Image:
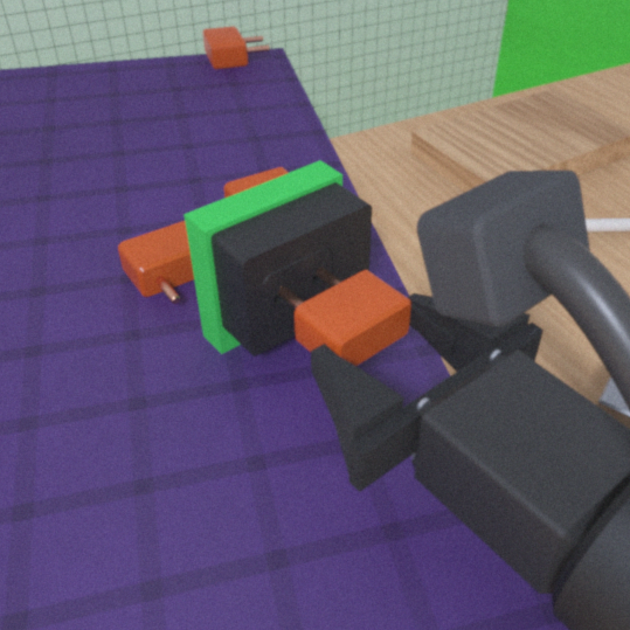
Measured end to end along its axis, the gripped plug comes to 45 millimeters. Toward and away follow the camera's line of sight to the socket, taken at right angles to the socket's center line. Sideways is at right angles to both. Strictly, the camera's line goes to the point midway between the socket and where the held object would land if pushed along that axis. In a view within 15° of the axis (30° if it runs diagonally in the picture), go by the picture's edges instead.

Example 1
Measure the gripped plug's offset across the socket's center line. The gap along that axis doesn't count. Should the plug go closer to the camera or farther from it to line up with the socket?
Farther
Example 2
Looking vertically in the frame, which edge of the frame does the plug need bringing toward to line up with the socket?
The bottom edge
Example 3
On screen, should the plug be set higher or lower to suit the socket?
lower
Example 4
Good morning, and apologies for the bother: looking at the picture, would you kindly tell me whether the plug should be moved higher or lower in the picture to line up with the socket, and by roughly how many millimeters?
Lower, by 2.9 mm
